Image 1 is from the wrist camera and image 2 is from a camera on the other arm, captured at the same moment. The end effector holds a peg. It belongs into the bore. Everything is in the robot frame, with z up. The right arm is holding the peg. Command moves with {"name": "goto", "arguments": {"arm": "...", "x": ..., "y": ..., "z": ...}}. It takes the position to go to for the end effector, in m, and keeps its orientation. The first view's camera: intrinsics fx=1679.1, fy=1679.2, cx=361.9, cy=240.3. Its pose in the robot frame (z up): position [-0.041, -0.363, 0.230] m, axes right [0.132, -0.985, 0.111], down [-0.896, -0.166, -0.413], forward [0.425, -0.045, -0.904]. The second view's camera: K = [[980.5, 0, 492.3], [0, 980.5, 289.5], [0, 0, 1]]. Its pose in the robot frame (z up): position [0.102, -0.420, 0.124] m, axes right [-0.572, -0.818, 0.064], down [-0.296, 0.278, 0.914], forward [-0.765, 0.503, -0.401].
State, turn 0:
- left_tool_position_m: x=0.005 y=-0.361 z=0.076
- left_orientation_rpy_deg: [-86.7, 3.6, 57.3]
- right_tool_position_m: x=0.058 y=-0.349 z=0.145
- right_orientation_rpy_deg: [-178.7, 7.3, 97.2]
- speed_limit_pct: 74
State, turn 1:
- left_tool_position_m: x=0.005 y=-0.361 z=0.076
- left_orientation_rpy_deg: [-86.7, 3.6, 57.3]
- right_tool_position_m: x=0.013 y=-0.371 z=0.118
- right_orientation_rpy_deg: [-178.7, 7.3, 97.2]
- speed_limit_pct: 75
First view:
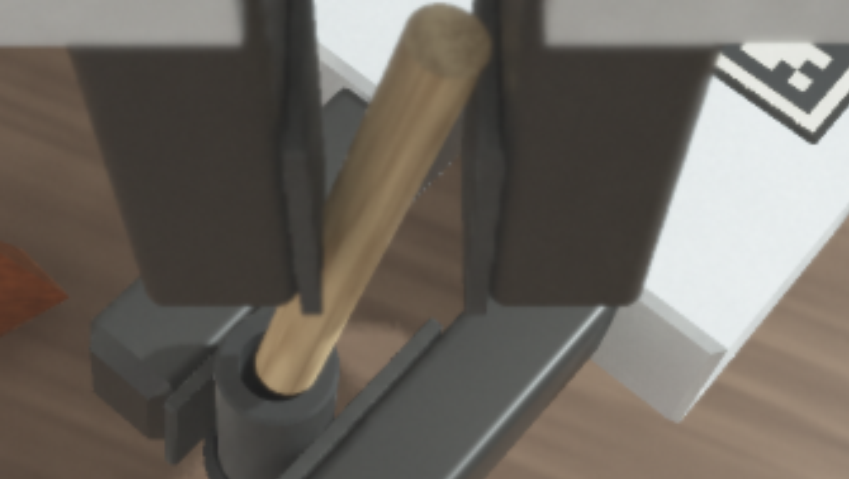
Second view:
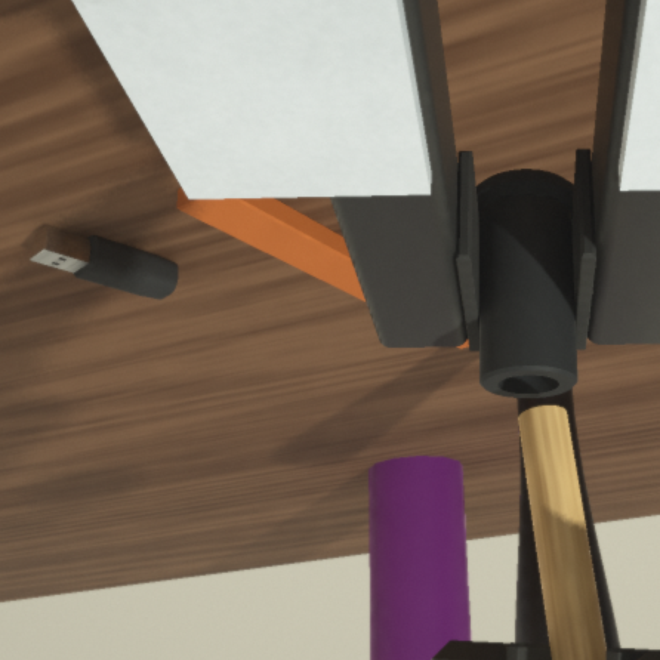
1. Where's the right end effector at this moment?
x=0.013 y=-0.371 z=0.118
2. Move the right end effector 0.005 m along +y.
{"name": "goto", "arguments": {"arm": "right", "x": 0.013, "y": -0.366, "z": 0.118}}
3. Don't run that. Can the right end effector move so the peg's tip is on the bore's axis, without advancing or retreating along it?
{"name": "goto", "arguments": {"arm": "right", "x": 0.014, "y": -0.370, "z": 0.118}}
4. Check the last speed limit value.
75%
